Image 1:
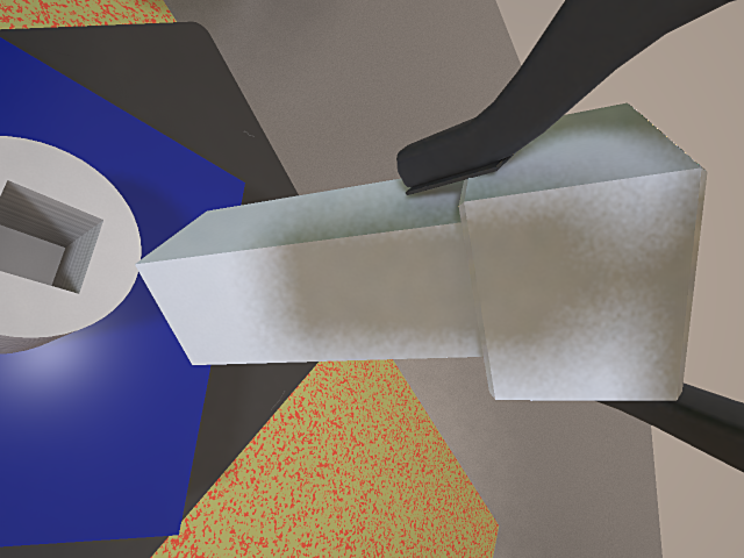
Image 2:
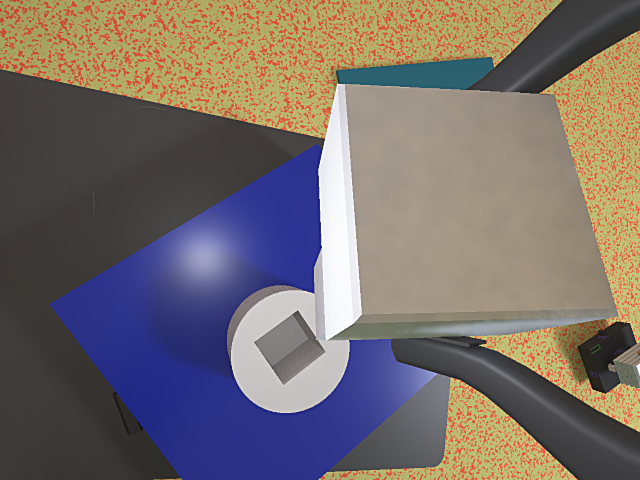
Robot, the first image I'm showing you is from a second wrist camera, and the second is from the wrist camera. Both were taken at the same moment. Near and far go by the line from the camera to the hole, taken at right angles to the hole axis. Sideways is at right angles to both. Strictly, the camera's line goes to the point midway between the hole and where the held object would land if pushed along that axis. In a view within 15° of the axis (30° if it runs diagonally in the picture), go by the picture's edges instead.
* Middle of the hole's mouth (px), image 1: (44, 238)
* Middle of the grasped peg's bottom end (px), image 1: (199, 284)
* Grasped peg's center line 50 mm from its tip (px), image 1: (391, 265)
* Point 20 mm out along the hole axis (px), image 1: (67, 219)
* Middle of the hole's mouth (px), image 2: (290, 347)
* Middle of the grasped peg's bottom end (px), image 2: (350, 302)
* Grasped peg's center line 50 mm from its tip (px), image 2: (384, 270)
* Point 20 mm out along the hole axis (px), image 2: (299, 356)
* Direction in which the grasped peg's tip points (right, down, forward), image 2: [-0.11, 0.33, 0.94]
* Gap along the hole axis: 67 mm
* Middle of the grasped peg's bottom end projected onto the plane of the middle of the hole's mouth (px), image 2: (306, 289)
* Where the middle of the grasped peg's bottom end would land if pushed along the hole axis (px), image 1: (90, 329)

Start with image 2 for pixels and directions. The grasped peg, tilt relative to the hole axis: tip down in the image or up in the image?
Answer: Down

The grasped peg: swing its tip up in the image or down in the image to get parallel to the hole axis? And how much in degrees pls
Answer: Up, 17°

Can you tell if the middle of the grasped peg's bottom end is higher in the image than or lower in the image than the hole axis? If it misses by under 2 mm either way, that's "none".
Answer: Higher

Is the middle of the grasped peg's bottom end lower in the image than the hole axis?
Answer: No

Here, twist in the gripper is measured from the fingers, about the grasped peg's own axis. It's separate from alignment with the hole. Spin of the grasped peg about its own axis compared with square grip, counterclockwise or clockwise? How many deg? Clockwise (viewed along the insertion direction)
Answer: Counterclockwise, 1°

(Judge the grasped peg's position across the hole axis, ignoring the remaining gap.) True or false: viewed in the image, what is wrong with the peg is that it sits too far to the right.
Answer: True

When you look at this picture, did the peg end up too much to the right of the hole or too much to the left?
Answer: right

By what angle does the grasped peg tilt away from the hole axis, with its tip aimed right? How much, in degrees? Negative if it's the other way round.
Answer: 10

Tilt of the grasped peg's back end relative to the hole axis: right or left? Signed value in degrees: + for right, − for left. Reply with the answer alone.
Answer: -10

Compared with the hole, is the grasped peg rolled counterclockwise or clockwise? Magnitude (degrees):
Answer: Clockwise, 35°

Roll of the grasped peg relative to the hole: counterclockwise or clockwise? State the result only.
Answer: Clockwise
